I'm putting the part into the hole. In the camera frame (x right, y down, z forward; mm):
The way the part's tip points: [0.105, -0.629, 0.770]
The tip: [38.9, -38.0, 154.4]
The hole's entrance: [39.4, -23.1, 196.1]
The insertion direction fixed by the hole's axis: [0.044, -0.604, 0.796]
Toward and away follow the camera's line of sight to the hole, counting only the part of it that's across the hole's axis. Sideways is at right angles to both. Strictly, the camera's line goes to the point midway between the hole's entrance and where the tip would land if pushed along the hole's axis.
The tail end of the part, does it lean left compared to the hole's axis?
Yes

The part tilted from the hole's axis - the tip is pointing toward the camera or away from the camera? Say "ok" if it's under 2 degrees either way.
ok

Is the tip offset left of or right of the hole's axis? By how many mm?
Right, 14 mm

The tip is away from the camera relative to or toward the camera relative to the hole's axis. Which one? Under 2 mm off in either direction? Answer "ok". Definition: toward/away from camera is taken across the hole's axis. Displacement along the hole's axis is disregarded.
Toward
